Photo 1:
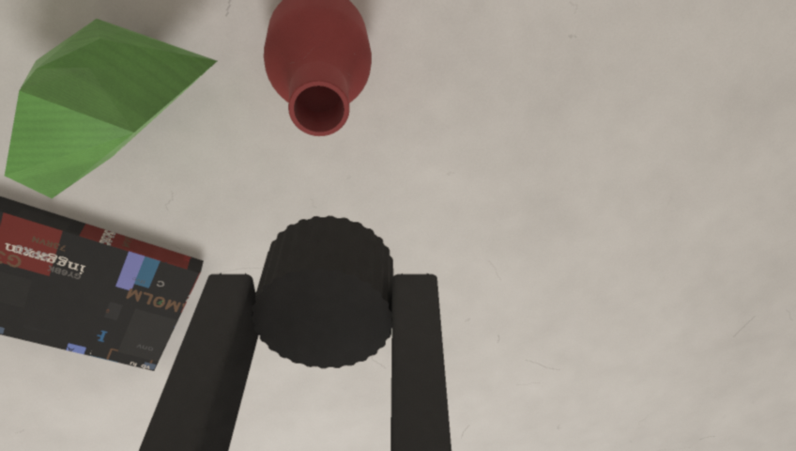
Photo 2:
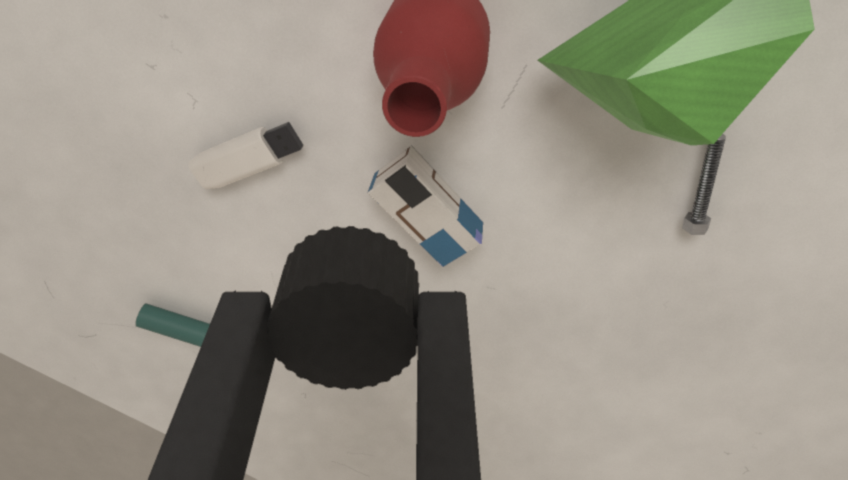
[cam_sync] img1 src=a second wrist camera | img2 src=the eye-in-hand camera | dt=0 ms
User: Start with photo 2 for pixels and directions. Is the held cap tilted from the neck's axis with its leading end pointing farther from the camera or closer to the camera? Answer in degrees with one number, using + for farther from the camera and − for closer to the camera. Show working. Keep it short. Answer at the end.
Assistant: If it were straight, the held cap would be seen about 42° from end-on
It's seen about 41° from end-on
Its tail end leans 42 - 41 = 1° closer to the camera, so its leading end points farther from the camera
=> +1
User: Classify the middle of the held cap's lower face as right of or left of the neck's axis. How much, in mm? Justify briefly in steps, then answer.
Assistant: Leading end at [351, 281], neck at [414, 107]
Gap along the axis ≈ 76.7 mm
Pushed straight on, it lands at [407, 110]
Its miss has a component of 5.0 px left
Scale that way ≈ 3.49 px/mm
Offset = 5.0 / 3.49 = 1.4 mm
=> 1.4 mm left
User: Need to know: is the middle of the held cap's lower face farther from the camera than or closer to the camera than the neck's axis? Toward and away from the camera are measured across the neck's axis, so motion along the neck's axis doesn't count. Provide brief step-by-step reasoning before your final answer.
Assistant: Photo 2: leading end at [351, 281], neck at [414, 107]
Photo 1: leading end at [330, 267], neck at [319, 109]
Let g be the gap along the axis, d the offset away from photo 2's camera, and s the offset to the right in photo 2
s ≈ -1.4 mm
In photo 2 it looks 34.0 mm out along the axis: 0.43 g + 0.9 d + 0.01 s = 34.0
In photo 1 it looks 31.1 mm out along the axis: 0.42 g - 0.88 d - 0.21 s = 31.1
Solving: g = 76.2 mm, d = 1.4 mm
=> Farther
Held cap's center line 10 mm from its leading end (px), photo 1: [325, 301]
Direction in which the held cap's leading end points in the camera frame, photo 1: [0.00, -0.59, 0.81]
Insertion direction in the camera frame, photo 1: [-0.12, -0.59, 0.80]
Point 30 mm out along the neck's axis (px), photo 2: [398, 157]
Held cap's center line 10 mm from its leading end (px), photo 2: [346, 318]
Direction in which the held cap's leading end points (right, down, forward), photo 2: [0.00, -0.59, 0.81]
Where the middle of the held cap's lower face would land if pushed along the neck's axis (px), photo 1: [324, 106]
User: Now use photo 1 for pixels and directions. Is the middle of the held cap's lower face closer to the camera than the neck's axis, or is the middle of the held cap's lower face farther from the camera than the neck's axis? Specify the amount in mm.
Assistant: 1.0 mm closer
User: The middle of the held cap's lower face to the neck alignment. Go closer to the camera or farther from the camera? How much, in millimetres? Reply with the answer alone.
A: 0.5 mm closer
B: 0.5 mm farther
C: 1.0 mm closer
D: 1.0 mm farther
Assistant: D
